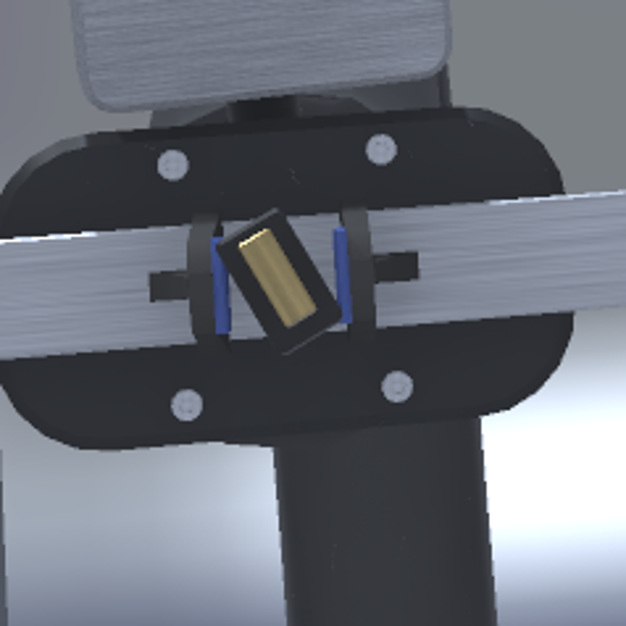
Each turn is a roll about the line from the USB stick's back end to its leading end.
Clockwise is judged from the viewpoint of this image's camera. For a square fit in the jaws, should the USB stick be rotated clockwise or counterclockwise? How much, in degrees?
27° clockwise

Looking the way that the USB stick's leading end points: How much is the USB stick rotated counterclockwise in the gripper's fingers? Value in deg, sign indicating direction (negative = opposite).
-27

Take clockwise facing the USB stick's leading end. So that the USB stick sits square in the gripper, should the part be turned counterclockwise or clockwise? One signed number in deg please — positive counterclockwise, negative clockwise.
-27
